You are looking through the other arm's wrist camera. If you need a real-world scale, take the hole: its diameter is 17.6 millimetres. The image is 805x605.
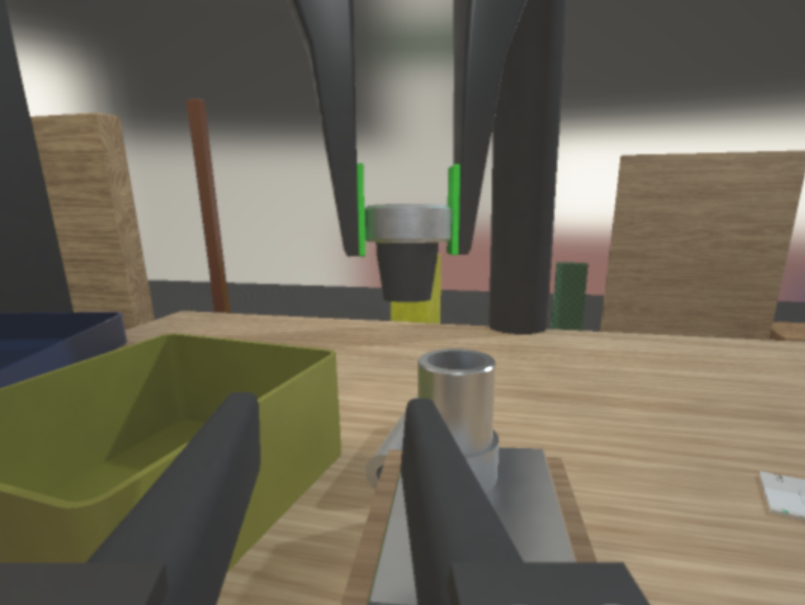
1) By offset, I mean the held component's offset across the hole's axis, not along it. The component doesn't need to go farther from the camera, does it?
Yes, it does.
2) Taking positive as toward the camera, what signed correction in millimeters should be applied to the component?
-2.2 mm
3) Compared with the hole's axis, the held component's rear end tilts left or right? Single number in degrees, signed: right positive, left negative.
0
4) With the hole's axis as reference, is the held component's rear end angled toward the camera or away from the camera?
Away
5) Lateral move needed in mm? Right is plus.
14.3 mm
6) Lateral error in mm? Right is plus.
-14.3 mm
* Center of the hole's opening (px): (456, 359)
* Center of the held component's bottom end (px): (407, 299)
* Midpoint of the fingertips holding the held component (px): (407, 255)
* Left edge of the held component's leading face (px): (383, 299)
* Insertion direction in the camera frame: [0.01, 0.95, 0.31]
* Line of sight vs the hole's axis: 71°
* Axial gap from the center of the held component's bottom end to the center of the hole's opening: 18.7 mm
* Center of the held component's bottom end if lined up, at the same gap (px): (457, 297)
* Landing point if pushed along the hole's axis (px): (408, 361)
